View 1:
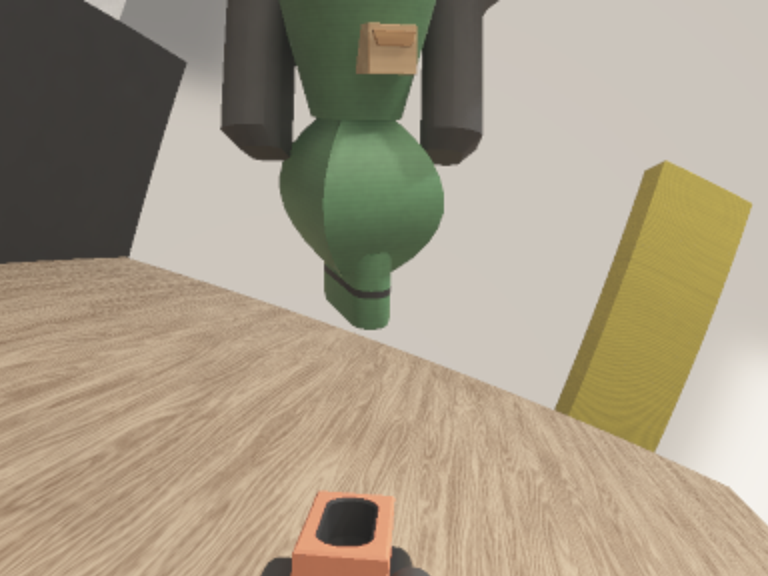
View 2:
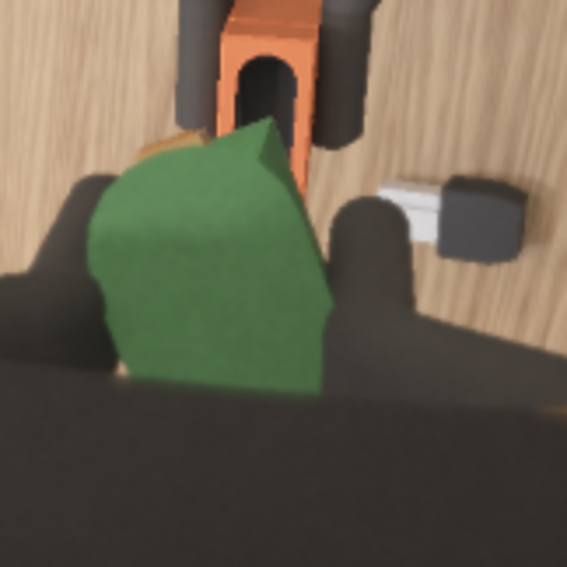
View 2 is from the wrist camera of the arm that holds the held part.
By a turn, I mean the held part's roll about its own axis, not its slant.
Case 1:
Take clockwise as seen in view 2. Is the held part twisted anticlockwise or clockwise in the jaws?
Anticlockwise
